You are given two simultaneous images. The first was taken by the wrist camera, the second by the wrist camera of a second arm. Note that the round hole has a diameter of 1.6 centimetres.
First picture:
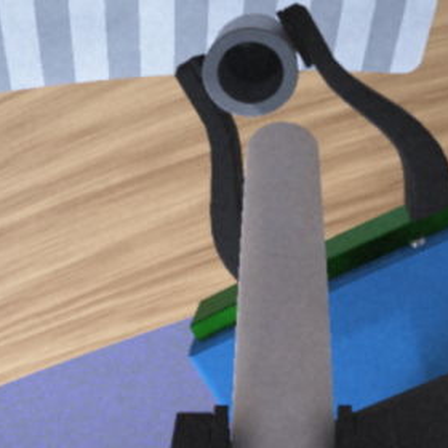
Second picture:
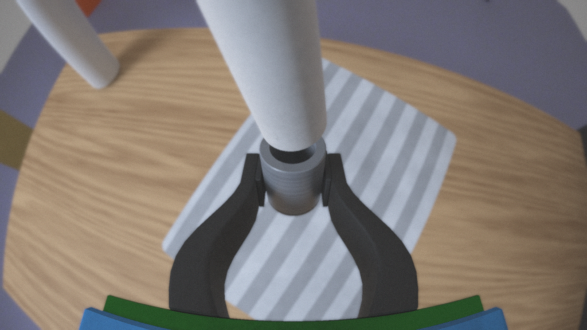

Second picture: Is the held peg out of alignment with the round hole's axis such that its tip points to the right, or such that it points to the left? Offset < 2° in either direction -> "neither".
right

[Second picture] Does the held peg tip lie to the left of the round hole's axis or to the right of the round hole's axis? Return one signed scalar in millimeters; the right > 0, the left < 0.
0

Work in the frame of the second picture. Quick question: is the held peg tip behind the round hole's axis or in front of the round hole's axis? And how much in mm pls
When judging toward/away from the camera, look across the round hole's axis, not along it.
15 mm in front

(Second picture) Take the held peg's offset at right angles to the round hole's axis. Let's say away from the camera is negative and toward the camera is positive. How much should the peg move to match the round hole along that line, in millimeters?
-15 mm

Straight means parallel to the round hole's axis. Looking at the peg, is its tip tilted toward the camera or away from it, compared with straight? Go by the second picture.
away
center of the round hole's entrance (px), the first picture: [250, 72]
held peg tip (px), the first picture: [282, 151]
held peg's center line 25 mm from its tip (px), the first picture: [282, 225]
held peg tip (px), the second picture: [293, 121]
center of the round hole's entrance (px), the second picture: [292, 146]
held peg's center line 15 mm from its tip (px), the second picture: [280, 76]
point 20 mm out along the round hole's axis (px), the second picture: [291, 97]
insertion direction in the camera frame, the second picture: [0.01, 0.64, 0.77]
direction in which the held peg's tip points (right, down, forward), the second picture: [0.15, 0.41, 0.90]
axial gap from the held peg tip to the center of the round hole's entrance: 24 mm
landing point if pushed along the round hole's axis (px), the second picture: [294, 181]
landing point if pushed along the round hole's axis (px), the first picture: [282, 122]
